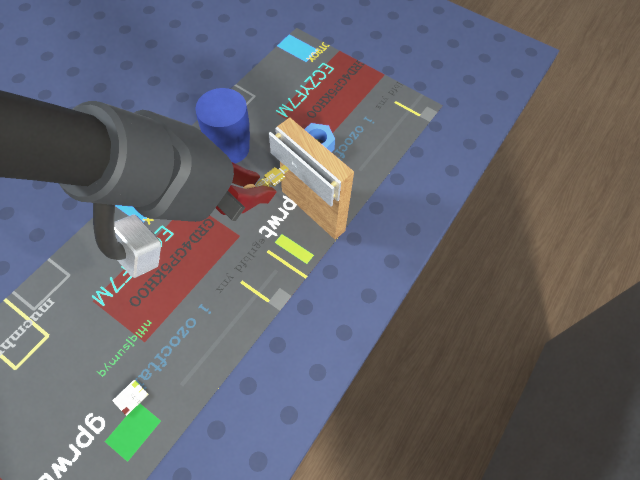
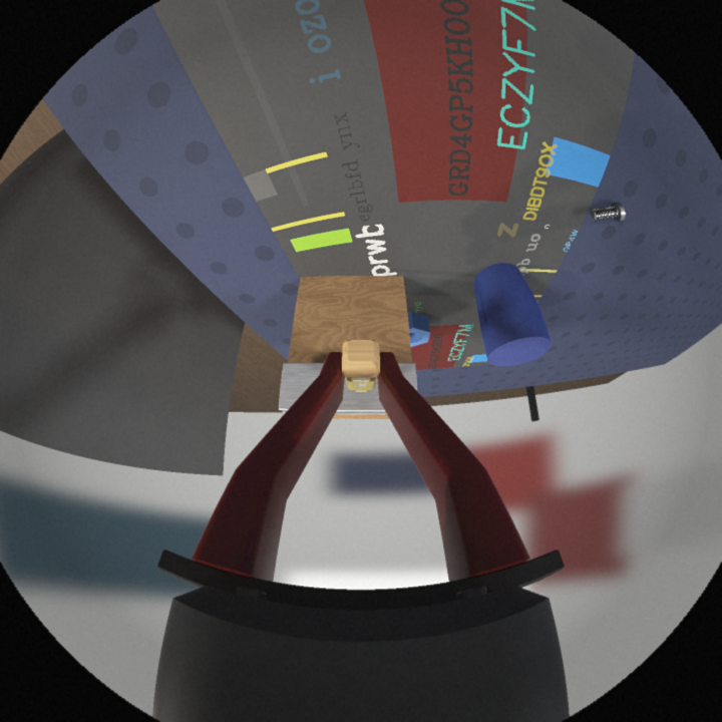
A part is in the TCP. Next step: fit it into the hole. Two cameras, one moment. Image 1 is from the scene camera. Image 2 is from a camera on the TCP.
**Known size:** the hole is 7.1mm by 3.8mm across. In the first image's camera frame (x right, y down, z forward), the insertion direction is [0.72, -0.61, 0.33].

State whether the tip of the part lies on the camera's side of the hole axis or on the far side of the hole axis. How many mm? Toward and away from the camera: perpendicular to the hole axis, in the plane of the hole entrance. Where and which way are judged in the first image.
3.5 mm to the camera's side

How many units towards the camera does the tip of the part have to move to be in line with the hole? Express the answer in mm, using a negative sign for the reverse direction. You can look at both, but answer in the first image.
-3.5

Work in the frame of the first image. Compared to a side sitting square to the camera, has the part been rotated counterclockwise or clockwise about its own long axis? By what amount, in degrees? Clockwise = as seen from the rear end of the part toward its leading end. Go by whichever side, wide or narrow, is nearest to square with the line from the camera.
Can't tell exactly from this view: somewhere between 3.0° counterclockwise and 75.0° counterclockwise. A closer look or another angle would help.

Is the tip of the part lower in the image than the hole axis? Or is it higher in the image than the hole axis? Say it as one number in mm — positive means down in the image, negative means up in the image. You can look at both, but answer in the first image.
-2.0

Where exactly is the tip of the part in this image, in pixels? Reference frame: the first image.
(286, 167)

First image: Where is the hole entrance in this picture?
(294, 164)

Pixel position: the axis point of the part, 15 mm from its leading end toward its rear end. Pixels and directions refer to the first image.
(275, 176)

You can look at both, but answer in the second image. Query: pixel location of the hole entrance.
(360, 388)

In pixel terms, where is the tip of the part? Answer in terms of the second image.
(360, 390)

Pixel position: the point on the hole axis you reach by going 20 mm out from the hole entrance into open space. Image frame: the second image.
(360, 378)

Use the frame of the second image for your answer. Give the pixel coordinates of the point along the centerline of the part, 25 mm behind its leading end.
(360, 375)

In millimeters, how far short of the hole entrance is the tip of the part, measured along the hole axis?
9.7 mm

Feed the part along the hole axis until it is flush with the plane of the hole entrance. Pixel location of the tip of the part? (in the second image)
(360, 394)

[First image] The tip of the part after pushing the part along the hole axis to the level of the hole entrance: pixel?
(293, 161)

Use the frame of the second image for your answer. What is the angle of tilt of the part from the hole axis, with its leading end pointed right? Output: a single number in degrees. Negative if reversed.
0.0
